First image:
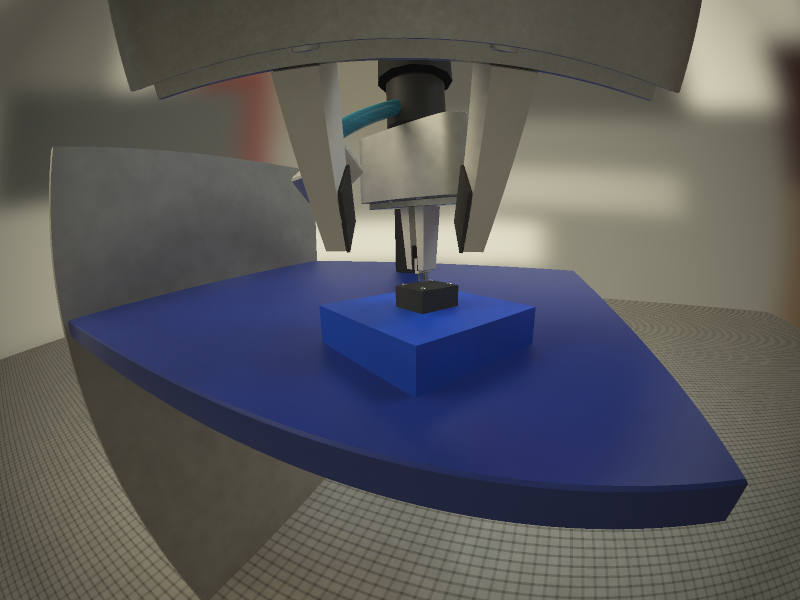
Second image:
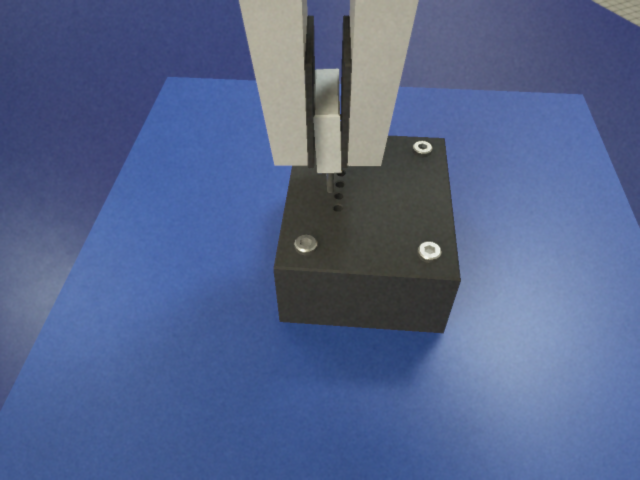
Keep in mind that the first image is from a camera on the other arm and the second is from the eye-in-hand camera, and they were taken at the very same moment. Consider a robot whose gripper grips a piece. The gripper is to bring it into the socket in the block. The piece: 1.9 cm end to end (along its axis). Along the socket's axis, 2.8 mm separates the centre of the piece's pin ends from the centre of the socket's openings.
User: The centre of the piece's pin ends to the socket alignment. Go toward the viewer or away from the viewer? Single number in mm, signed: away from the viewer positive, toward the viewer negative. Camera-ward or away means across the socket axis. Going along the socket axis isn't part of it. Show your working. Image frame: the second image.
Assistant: The second image: tip at [330, 173], socket at [339, 189]
The first image: tip at [423, 280], socket at [423, 283]
Let g be the gap along the axis, d the offset away from the second image's camera, and s the offset to the right in the second image
s ≈ -1.9 mm
In the second image it looks 3.3 mm out along the axis: 0.73 g + 0.69 d + 0.01 s = 3.3
In the first image it looks 3.2 mm out along the axis: 0.98 g + 0.12 d - 0.12 s = 3.2
Solving: g = 2.8 mm, d = 1.8 mm
Answer: -1.8

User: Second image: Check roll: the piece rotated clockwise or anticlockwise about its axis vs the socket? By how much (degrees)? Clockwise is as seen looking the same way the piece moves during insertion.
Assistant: 4° anticlockwise

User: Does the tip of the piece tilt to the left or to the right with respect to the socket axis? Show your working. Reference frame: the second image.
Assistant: Tip at [330, 173]
10 mm back along its center line: [328, 133]
If it were straight, that would be at [331, 133]
The difference has a component of 2.3 px to the left
At about 5.2 px/mm, that's 2.3 / 5.2 = 0.4 mm
Its rear end leans asin(0.4 / 10) = 2° that way, so its tip points to the right
Answer: right

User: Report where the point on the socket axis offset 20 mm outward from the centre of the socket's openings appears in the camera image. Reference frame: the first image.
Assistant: [423, 260]

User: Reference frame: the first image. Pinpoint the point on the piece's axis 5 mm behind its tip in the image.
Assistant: [422, 274]

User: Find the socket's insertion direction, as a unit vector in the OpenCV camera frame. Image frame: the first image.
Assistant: [0.02, 0.98, 0.22]

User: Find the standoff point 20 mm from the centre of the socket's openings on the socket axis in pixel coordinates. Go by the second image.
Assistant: [342, 108]

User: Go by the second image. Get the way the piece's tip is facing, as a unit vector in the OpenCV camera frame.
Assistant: [0.05, 0.65, 0.75]

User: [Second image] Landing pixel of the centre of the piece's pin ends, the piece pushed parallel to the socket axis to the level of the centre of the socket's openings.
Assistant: [330, 183]

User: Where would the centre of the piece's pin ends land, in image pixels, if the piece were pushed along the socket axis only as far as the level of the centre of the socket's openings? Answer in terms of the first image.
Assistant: [423, 283]
